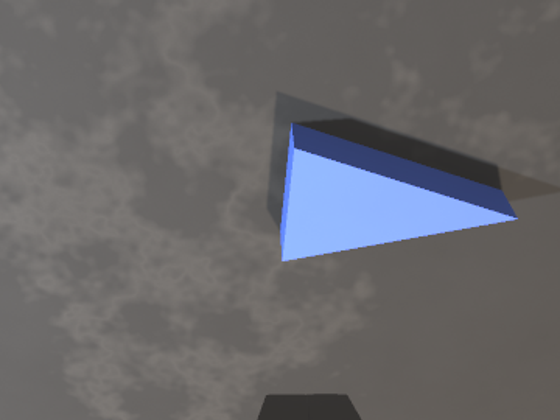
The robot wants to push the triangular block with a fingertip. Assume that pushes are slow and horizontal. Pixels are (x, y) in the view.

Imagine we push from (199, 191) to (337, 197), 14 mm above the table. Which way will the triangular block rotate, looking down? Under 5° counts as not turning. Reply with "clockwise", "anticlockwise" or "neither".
neither

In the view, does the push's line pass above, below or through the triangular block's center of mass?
Through it

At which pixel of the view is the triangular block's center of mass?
(361, 197)

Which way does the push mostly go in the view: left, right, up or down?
right
